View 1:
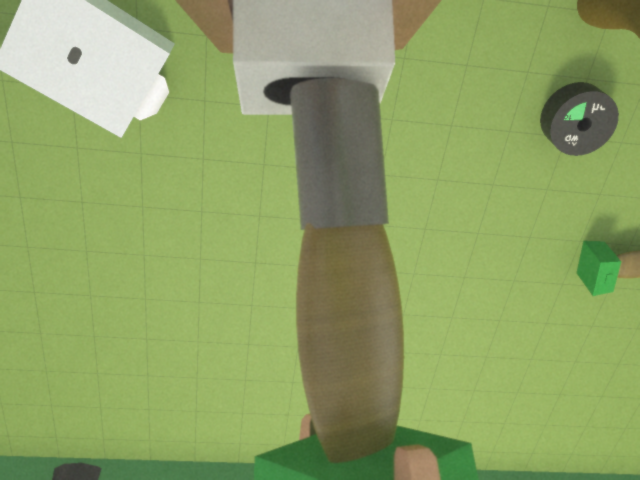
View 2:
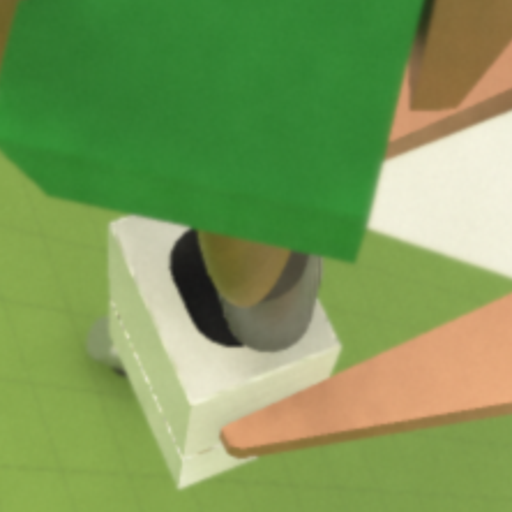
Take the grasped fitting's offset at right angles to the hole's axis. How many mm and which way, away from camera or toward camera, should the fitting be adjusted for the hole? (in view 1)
4.8 mm away from the camera.

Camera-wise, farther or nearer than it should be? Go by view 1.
Nearer

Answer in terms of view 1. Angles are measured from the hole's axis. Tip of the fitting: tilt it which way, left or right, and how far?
3° to the right

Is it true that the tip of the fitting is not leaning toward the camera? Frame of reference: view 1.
No

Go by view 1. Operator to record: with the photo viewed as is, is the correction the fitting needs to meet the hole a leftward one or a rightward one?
Leftward

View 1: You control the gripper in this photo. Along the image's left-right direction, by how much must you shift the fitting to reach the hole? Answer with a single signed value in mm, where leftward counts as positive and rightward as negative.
+4.0 mm

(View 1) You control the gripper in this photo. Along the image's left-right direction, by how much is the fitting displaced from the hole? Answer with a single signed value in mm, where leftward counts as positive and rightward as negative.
-4.0 mm
